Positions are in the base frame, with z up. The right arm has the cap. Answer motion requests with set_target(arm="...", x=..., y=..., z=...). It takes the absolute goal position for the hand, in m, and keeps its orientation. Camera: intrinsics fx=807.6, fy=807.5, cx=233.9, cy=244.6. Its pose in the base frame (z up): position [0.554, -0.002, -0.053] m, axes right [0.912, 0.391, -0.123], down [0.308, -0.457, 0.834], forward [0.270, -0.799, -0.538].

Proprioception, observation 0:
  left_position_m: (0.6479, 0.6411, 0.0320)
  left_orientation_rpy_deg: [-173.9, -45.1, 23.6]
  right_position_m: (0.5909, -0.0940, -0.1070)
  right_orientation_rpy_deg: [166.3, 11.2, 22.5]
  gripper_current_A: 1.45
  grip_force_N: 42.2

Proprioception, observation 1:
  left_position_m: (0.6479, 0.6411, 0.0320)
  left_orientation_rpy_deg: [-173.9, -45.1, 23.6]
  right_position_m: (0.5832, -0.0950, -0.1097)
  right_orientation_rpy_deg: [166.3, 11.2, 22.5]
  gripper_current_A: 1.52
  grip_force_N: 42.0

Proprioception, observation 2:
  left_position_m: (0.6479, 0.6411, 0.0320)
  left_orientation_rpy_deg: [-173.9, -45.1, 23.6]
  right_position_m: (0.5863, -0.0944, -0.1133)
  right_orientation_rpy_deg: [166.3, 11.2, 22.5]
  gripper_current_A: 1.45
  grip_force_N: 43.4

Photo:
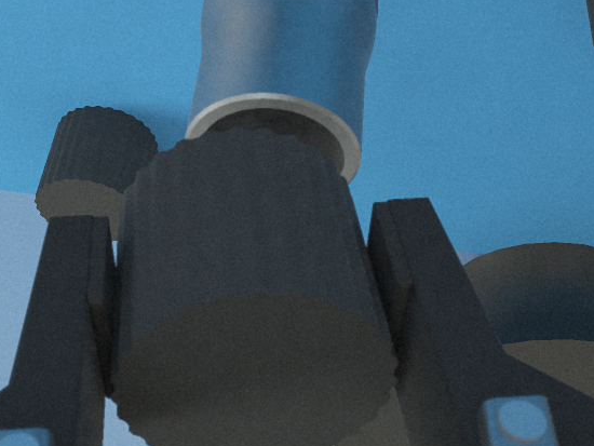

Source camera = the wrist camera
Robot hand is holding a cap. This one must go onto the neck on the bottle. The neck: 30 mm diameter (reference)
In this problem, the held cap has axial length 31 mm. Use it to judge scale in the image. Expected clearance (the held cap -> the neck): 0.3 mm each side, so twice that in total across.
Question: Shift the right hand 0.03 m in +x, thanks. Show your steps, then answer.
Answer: Now at (0.5863, -0.0944, -0.1133)
Move by (0.0300, 0.0000, 0.0000)
x: 0.5863 + 0.0300 = 0.6163
y: -0.0944 + 0.0000 = -0.0944
z: -0.1133 + 0.0000 = -0.1133
Answer: set_target(arm="right", x=0.6163, y=-0.0944, z=-0.1133)

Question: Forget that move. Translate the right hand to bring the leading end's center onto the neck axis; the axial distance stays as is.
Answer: set_target(arm="right", x=0.5916, y=-0.0971, z=-0.1133)

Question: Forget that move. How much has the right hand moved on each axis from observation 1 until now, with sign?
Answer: (0.0031, 0.0006, -0.0036)
